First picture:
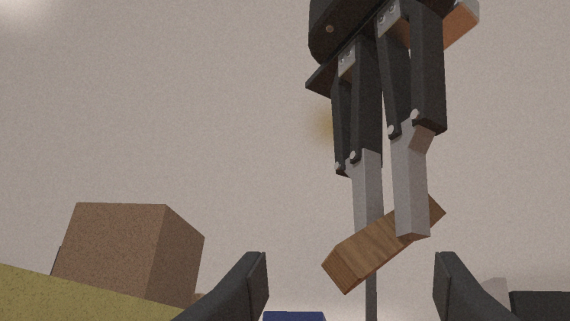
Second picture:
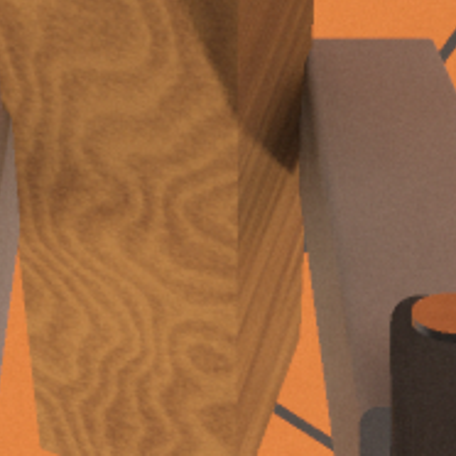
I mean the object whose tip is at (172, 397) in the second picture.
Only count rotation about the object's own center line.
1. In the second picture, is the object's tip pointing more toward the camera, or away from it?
away

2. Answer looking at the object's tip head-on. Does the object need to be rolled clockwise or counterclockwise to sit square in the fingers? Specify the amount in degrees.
clockwise, 20°
